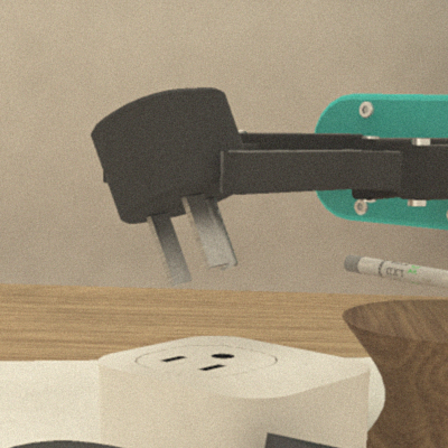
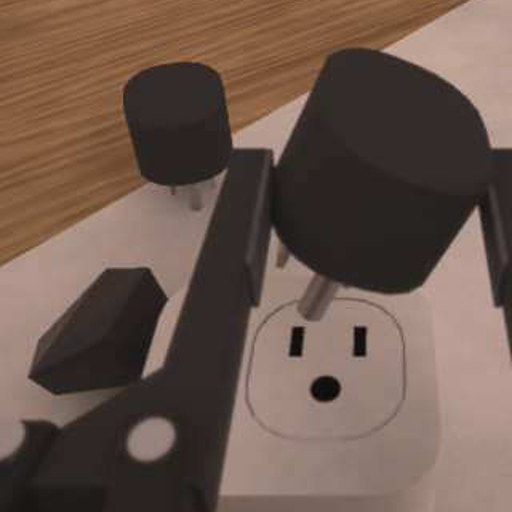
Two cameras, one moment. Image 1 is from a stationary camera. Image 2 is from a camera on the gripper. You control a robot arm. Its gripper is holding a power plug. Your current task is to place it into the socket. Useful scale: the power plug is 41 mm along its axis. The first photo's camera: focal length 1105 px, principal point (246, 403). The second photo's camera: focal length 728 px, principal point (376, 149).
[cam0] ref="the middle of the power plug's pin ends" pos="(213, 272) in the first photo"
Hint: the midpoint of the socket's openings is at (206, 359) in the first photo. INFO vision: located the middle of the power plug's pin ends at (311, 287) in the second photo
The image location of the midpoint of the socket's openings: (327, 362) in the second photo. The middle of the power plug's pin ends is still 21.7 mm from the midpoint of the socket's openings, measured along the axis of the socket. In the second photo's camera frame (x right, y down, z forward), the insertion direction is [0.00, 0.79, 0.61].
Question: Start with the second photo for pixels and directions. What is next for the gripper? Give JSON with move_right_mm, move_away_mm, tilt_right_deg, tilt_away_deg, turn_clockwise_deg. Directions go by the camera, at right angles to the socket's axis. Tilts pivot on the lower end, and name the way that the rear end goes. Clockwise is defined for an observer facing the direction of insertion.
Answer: {"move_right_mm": 1.9, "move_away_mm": -0.3, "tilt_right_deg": -25, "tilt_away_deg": 0, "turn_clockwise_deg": 0}
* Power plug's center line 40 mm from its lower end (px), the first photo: (157, 113)
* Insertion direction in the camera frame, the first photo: [-0.02, 0.96, 0.26]
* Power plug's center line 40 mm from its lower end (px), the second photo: (410, 113)
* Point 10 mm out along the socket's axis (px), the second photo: (324, 330)
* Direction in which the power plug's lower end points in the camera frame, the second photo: [-0.42, 0.75, 0.51]
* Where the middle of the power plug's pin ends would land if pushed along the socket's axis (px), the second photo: (317, 362)
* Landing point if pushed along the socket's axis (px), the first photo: (212, 361)
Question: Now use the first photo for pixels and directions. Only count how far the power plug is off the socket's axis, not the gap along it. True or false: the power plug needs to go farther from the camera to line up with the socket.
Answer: True
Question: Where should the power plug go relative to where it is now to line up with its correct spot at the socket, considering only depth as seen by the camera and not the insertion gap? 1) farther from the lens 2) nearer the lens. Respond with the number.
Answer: 1
